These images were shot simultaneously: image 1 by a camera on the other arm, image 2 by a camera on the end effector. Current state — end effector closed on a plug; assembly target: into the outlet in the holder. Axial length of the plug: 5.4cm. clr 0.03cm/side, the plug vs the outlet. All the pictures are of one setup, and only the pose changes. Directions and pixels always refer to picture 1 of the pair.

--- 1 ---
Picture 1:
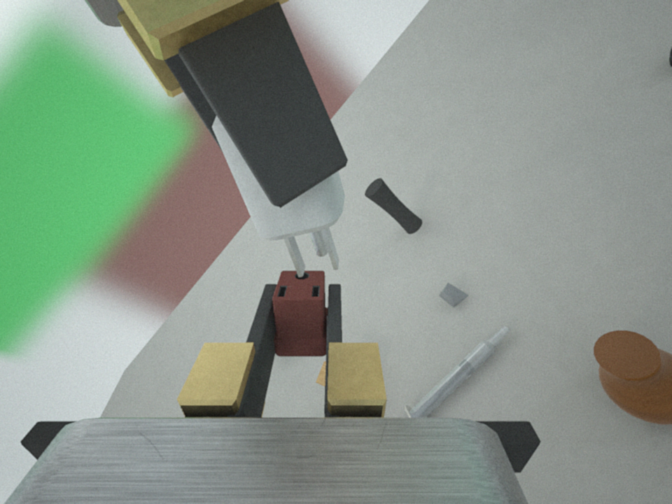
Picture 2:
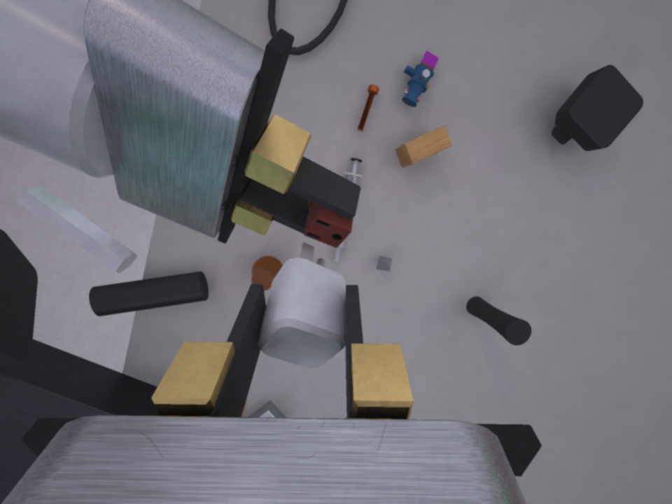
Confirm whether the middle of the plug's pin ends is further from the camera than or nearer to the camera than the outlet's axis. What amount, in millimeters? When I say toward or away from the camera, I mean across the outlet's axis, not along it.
Nearer, 4.2 mm
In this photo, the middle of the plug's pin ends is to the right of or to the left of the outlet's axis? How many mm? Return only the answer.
Right, 8.2 mm
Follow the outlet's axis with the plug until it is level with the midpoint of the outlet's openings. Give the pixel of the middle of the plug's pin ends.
[321, 288]
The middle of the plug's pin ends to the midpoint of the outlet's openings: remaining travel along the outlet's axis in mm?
11.6 mm

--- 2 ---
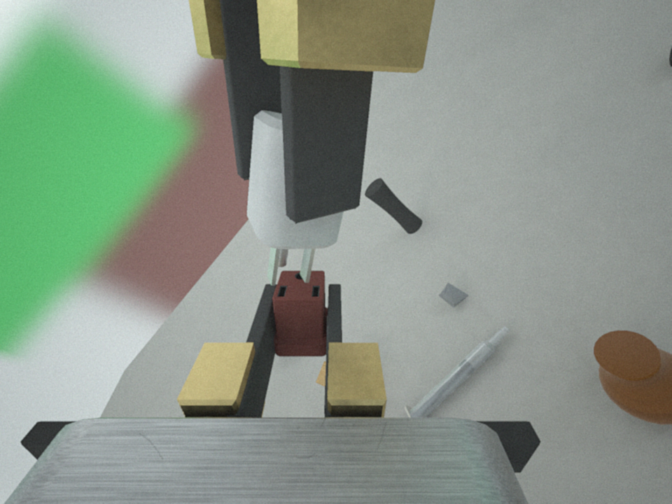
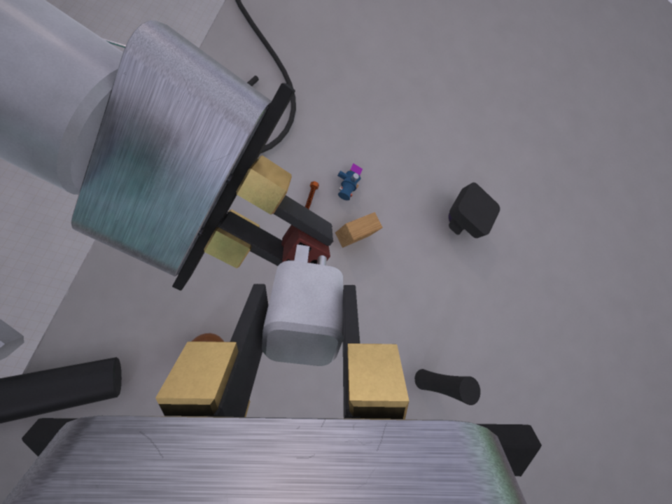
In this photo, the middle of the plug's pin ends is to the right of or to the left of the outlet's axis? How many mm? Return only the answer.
Left, 5.9 mm
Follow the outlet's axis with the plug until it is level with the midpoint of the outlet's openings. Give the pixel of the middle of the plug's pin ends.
[285, 284]
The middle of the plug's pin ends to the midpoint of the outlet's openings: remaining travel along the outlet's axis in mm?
5.5 mm

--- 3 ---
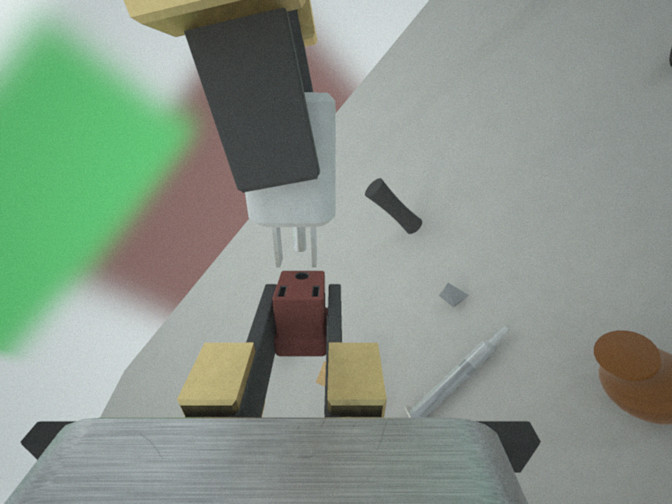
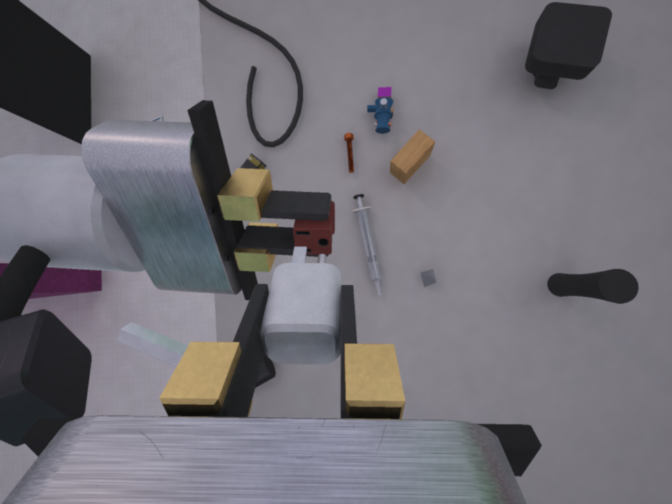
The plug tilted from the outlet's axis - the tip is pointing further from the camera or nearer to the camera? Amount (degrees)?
0 degrees
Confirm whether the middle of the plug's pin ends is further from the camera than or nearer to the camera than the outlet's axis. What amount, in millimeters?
0.0 mm
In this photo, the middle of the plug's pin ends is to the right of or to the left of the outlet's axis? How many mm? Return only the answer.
0.0 mm
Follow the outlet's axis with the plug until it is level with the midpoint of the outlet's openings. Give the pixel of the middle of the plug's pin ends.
[300, 283]
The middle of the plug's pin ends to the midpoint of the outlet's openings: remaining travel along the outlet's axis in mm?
11.9 mm

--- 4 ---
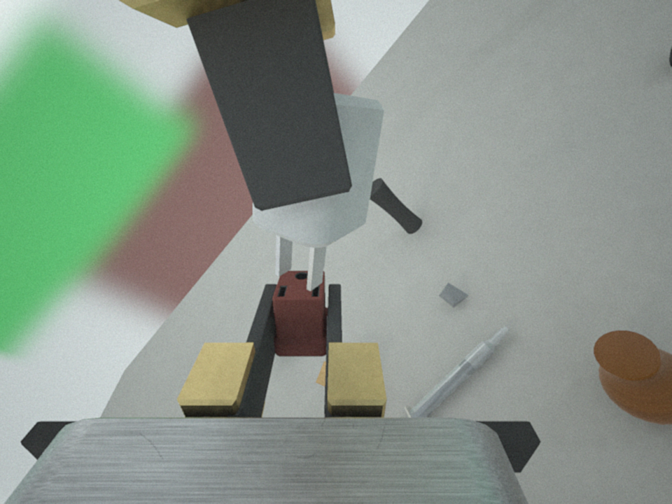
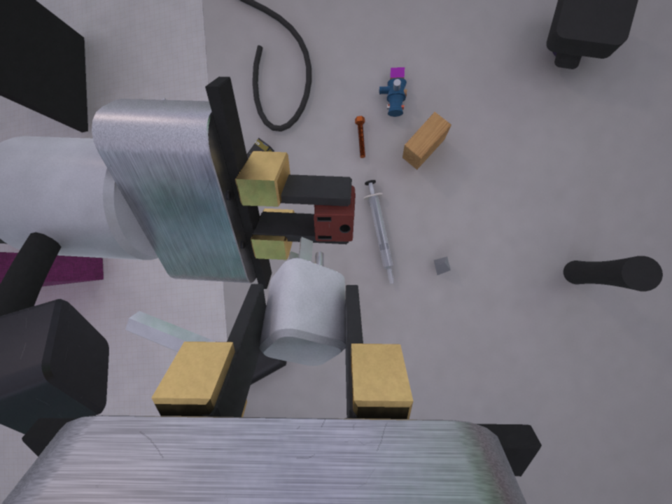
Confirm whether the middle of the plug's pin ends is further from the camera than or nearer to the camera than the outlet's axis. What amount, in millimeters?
Nearer, 12.8 mm
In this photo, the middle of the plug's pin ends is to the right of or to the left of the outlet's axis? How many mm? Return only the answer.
Right, 2.9 mm
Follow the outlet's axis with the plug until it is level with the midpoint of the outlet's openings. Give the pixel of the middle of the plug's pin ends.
[309, 302]
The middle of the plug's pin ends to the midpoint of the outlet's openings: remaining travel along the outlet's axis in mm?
12.2 mm

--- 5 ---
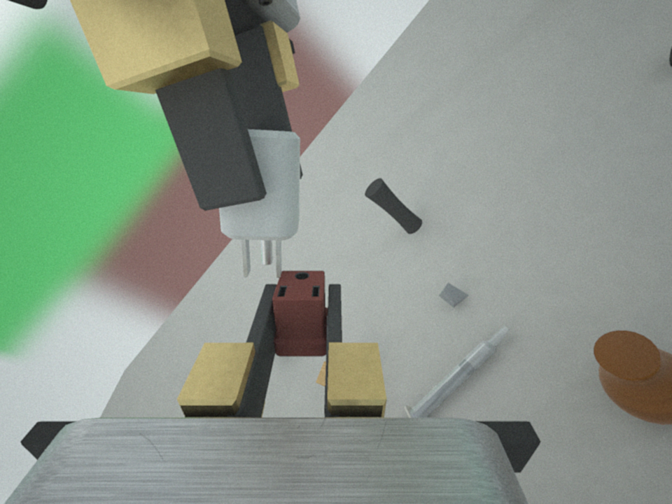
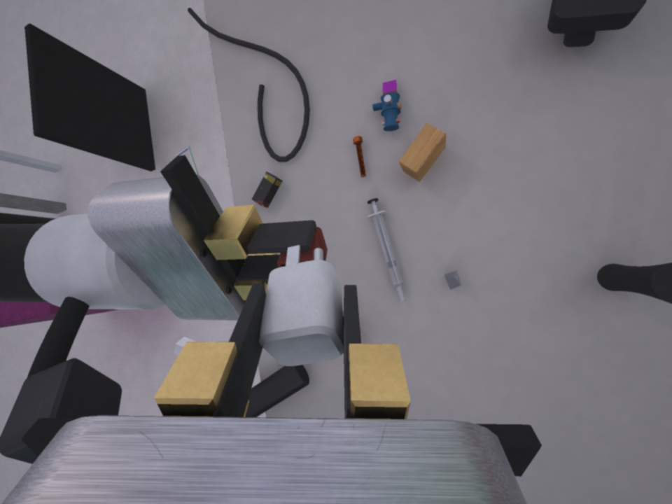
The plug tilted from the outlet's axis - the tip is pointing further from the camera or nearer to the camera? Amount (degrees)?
Nearer, 5 degrees
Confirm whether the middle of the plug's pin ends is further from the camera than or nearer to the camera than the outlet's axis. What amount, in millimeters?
Further, 12.6 mm
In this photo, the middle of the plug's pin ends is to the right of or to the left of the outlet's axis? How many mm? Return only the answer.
Left, 13.6 mm
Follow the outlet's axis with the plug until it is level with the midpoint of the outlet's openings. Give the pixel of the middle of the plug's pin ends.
[265, 271]
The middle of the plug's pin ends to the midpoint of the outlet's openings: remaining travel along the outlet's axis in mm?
1.0 mm

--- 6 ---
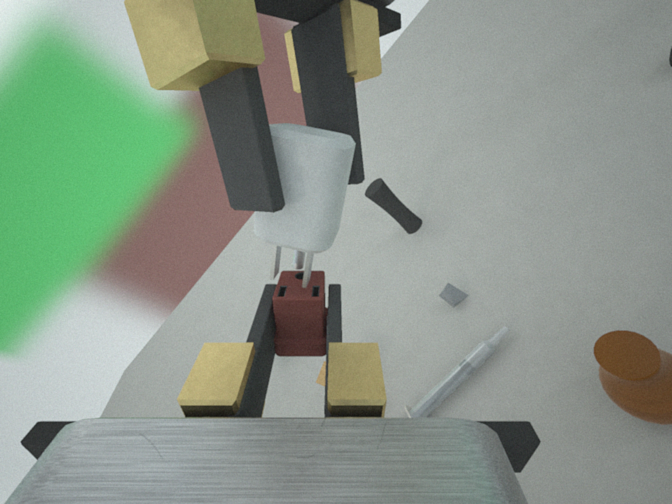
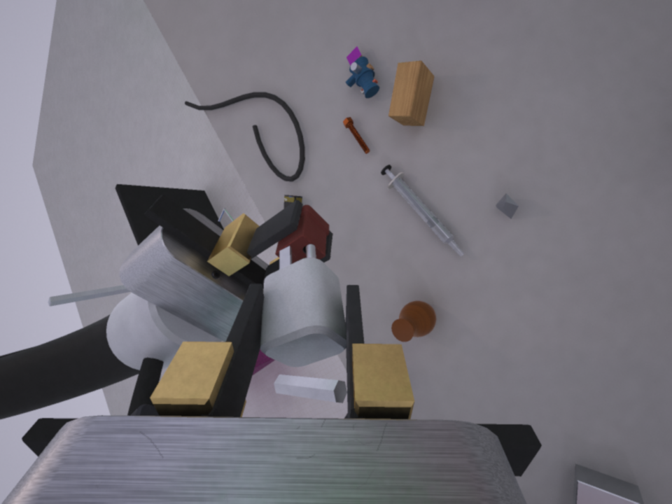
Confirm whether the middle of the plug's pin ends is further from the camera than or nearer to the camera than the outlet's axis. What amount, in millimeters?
Further, 4.1 mm
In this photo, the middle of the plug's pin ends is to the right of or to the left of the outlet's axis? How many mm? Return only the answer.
Left, 2.4 mm
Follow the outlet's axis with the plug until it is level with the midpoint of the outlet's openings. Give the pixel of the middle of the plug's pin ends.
[294, 278]
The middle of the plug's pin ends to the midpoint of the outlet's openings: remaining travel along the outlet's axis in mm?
2.2 mm
